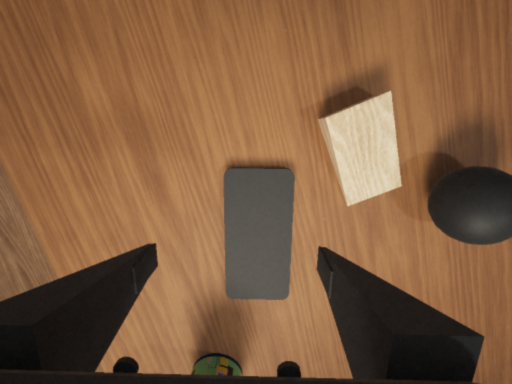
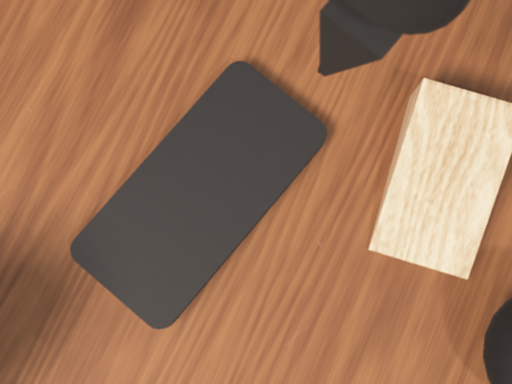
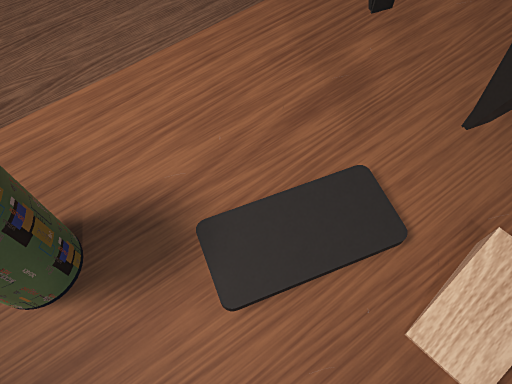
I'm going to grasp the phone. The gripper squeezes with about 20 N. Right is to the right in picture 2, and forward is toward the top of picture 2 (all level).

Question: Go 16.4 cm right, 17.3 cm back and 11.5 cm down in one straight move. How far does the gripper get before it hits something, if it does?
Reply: About 18.4 cm
